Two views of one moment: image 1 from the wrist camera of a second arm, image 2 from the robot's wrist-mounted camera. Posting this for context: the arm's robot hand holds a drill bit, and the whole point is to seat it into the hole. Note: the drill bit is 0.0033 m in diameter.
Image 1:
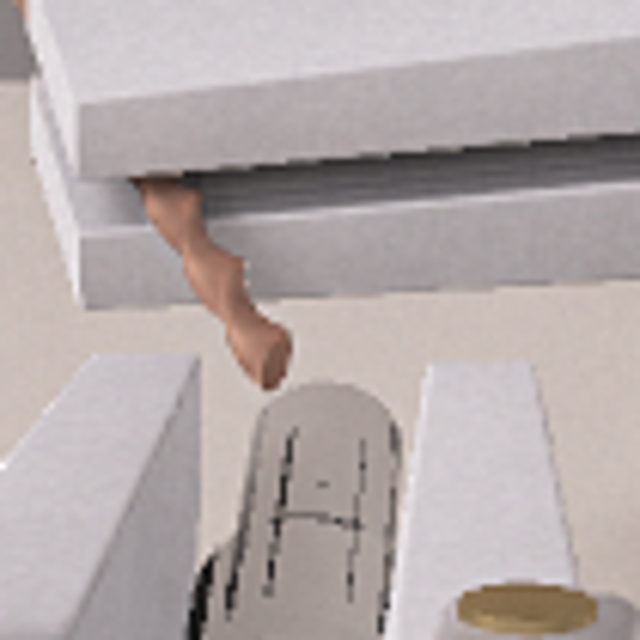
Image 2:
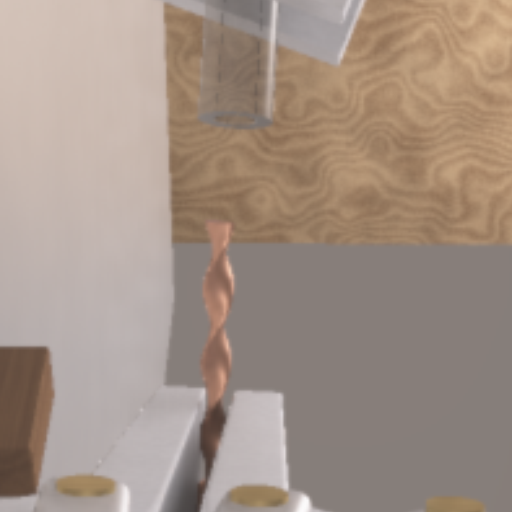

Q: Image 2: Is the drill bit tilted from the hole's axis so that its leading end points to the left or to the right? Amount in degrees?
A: 1.8 degrees left

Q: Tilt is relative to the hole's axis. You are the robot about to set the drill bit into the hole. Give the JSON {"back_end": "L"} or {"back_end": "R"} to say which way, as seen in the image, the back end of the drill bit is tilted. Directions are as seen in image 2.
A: {"back_end": "R"}

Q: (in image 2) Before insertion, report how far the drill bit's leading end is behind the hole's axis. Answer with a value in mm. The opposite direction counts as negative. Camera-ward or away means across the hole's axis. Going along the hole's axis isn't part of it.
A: 3

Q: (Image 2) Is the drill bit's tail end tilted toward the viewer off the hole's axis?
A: no

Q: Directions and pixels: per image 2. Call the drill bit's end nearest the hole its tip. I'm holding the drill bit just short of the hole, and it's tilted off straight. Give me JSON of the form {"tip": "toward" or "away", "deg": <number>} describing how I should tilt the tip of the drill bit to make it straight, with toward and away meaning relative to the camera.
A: {"tip": "away", "deg": 21.8}

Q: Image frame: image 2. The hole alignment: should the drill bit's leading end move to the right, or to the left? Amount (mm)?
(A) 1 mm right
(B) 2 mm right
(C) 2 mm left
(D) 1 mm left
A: A

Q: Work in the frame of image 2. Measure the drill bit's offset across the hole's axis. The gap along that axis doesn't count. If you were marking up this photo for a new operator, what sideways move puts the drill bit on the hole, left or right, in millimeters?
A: Right, 1 mm
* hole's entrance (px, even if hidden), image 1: (326, 447)
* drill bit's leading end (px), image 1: (276, 365)
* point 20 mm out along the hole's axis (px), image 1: (349, 262)
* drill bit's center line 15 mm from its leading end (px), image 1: (195, 239)
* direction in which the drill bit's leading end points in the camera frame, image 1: [0.39, 0.43, -0.81]
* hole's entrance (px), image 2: (235, 120)
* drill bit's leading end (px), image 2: (220, 222)
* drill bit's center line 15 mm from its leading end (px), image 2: (215, 358)
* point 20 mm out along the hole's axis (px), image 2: (223, 312)
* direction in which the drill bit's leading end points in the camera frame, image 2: [0.05, -0.97, -0.25]
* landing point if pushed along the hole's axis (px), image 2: (226, 127)
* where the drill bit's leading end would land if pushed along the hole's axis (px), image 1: (260, 464)
